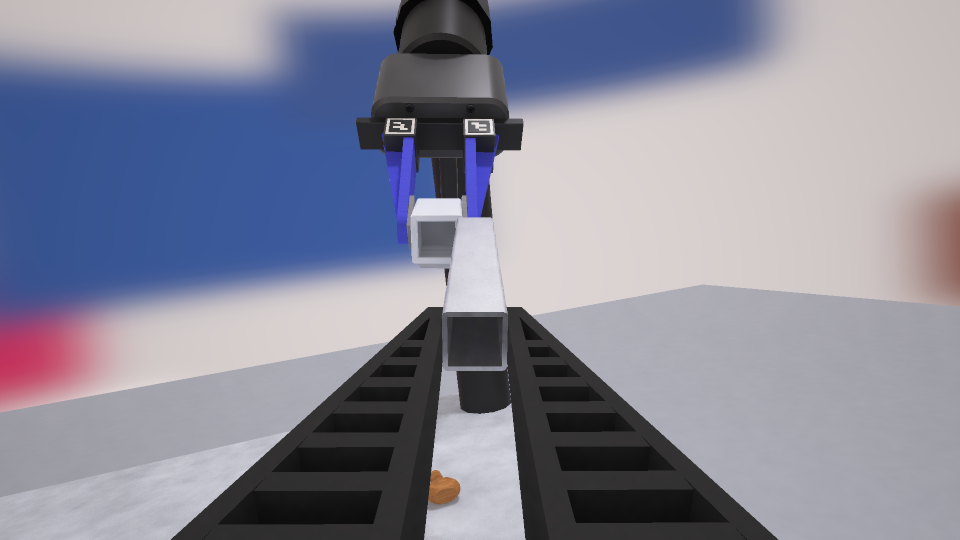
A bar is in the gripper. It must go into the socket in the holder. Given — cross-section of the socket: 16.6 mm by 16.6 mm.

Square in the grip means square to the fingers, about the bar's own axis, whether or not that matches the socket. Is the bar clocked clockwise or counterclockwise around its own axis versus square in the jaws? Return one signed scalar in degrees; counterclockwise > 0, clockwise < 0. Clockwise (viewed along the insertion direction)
0.0
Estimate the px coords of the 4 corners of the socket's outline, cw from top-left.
(417, 221), (455, 221), (455, 257), (418, 258)
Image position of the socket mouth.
(436, 240)
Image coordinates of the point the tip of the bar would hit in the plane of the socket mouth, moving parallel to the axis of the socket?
(474, 229)
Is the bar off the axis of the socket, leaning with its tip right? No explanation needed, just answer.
yes
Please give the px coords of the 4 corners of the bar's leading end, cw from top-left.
(457, 217), (493, 217), (492, 252), (457, 252)
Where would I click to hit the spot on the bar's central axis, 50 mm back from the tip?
(474, 273)
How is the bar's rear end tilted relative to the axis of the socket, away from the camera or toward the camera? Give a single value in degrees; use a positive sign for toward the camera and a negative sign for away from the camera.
1.5
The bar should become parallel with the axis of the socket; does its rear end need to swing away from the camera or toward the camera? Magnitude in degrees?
away, 1.5°
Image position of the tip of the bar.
(474, 235)
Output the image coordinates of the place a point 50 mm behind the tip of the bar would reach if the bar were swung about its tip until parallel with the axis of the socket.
(480, 277)
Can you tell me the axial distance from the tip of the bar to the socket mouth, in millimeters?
8.8 mm
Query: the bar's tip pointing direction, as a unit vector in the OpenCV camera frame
[-0.01, -0.32, 0.95]
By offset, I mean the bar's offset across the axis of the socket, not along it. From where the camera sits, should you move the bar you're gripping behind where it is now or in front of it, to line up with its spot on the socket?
Behind
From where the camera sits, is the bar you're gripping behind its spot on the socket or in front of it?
In front
